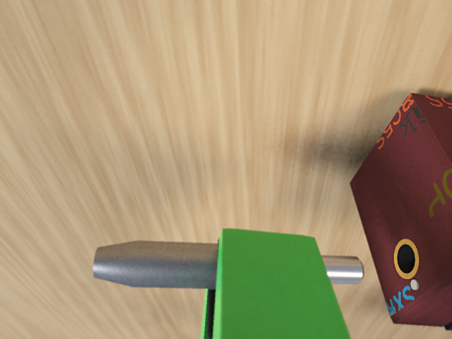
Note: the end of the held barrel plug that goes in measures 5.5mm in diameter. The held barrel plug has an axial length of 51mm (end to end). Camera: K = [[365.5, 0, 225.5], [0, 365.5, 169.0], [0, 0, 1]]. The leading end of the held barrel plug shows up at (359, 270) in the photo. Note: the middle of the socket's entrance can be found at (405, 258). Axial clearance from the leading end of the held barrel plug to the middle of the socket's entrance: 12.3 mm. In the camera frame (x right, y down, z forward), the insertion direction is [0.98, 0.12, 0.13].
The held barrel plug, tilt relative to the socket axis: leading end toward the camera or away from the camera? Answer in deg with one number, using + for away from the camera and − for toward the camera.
-1

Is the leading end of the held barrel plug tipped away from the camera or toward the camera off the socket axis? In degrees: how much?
1 degree toward

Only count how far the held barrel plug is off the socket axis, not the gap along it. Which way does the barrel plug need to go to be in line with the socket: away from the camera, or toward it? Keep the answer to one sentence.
It needs to go away from the camera.

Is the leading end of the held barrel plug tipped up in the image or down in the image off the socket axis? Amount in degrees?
3 degrees up

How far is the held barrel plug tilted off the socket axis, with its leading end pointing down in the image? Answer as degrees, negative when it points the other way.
-3

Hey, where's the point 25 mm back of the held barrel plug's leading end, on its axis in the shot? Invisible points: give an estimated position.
(237, 266)

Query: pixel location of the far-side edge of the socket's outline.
(397, 258)

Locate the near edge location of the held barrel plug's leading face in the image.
(364, 270)

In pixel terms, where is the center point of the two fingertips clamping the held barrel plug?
(256, 254)

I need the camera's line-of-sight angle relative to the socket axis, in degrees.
55

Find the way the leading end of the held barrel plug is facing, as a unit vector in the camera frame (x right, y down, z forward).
[0.99, 0.06, 0.13]

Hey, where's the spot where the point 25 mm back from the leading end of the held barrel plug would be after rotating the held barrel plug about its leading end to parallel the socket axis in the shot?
(238, 259)

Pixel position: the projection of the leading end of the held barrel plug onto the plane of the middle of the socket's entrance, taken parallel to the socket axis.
(415, 274)
